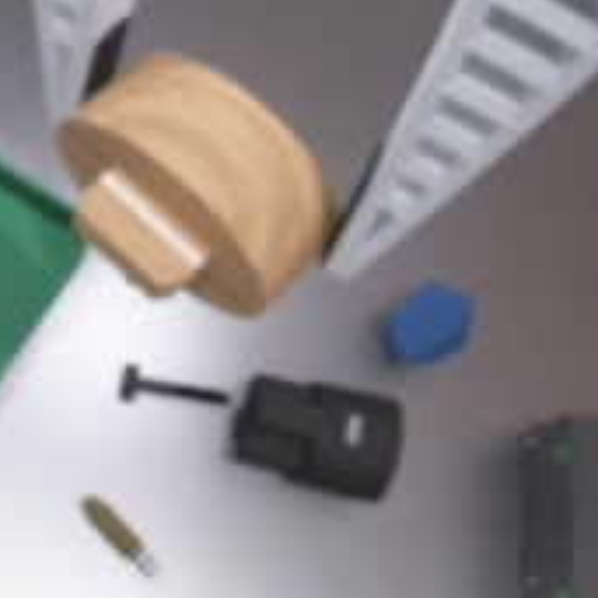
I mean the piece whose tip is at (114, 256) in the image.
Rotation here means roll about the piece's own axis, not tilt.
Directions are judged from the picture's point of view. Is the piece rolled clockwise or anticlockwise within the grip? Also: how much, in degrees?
8° clockwise
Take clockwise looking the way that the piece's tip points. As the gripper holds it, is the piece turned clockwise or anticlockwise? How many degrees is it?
8° anticlockwise
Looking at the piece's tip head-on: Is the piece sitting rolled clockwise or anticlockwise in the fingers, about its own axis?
Clockwise
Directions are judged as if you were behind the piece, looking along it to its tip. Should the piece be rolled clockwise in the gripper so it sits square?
Yes
